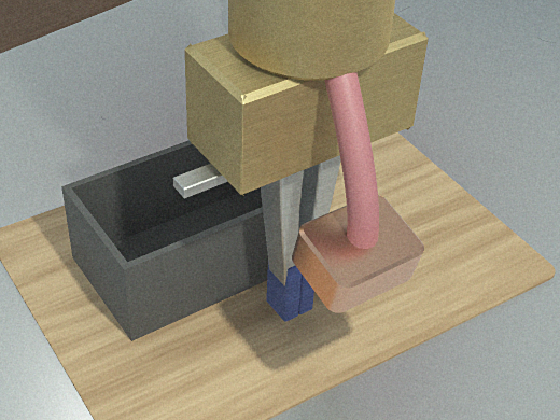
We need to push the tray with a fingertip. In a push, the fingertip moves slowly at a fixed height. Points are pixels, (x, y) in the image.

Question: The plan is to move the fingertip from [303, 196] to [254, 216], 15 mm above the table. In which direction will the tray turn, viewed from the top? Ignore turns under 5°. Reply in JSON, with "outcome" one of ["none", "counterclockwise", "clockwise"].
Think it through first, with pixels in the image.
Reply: In the image, it goes mostly left.
The center of mass is at [190, 232]. Projected to the push's height, it's at [190, 240].
The push's line passes through the center of mass.
Pushing left, through the center of mass, slides it with almost no turn.
Answer: {"outcome": "none"}
